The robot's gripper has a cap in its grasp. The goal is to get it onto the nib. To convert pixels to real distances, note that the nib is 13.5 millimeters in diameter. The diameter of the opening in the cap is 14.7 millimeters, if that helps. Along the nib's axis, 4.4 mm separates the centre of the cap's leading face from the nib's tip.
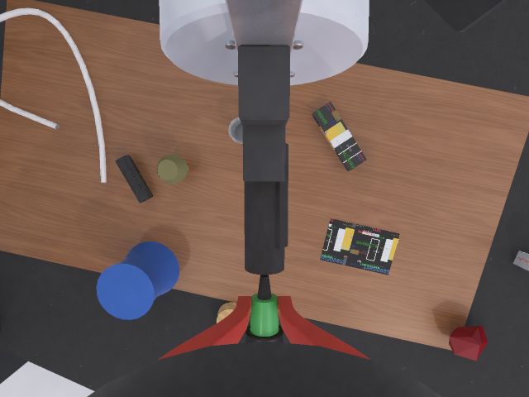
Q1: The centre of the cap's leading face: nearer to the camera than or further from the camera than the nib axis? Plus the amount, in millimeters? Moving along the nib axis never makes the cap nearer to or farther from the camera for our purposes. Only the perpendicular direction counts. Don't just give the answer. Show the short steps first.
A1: Leading end at [264, 268], nib at [264, 275]
Gap along the axis ≈ 4.4 mm
Pushed straight on, it lands at [264, 278]
Its miss has a component of 2.5 px nearer to the camera
Scale that way ≈ 0.71 px/mm
Offset = 2.5 / 0.71 = 3.5 mm
Answer: 3.5 mm nearer

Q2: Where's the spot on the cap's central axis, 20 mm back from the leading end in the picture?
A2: [264, 224]

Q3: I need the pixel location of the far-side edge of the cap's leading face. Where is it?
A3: [264, 263]

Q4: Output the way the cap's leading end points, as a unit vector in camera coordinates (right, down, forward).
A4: [0.00, 1.00, 0.08]

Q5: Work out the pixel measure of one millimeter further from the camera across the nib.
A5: 0.7

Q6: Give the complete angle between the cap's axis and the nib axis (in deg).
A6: 0
